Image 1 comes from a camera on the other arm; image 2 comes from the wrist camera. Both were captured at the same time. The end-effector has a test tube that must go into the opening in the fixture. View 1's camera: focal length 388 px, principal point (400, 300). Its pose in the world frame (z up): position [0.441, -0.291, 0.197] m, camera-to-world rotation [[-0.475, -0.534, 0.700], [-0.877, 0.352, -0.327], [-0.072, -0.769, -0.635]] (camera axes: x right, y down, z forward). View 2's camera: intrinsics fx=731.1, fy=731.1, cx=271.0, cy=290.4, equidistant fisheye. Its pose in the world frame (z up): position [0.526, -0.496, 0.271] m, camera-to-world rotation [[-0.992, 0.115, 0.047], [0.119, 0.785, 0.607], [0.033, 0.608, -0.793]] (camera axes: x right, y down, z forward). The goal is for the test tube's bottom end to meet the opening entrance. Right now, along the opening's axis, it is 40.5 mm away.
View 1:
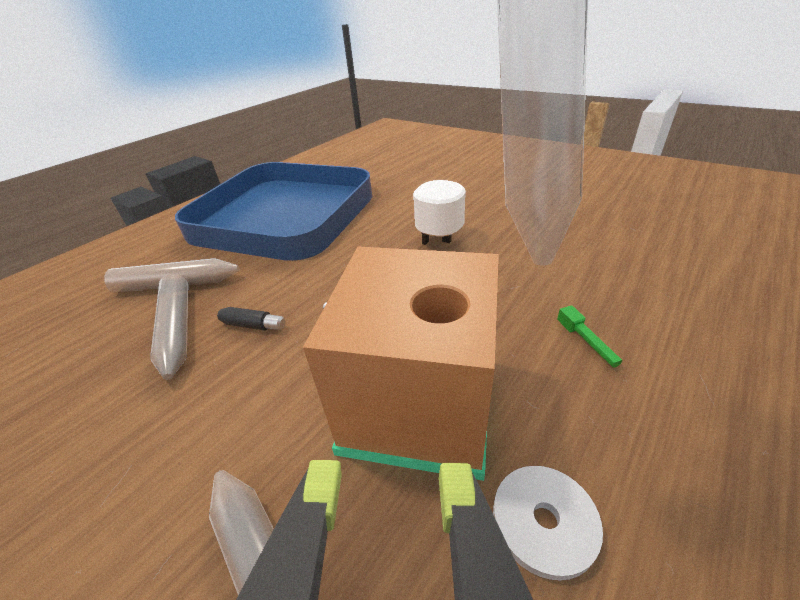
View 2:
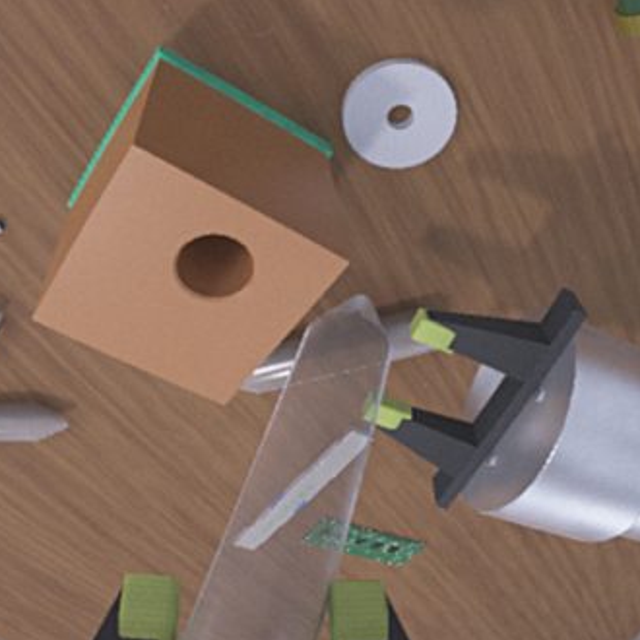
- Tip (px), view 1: (543, 262)
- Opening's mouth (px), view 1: (439, 302)
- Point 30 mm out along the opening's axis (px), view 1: (439, 245)
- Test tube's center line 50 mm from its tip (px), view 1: (541, 86)
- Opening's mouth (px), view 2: (214, 268)
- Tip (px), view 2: (361, 303)
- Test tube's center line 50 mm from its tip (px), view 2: (318, 439)
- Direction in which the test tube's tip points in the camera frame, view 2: [0.27, -0.55, 0.79]
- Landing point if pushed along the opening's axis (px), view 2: (343, 220)
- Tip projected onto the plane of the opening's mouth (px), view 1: (525, 349)
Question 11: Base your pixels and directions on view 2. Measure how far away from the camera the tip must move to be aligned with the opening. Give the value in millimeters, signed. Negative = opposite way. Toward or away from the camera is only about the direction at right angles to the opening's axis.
14.6
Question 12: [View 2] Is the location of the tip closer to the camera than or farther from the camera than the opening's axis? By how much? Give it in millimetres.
Closer, 14.6 mm
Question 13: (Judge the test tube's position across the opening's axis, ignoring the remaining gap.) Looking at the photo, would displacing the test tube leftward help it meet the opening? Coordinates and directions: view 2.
Yes
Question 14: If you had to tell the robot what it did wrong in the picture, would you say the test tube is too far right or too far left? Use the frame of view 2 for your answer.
I'd say it's too far right.
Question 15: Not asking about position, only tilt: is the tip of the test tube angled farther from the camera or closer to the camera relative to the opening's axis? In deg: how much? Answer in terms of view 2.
Farther, 3.5°
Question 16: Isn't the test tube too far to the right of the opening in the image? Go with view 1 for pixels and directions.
Yes
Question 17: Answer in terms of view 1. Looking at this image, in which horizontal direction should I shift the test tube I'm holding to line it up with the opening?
To the left.
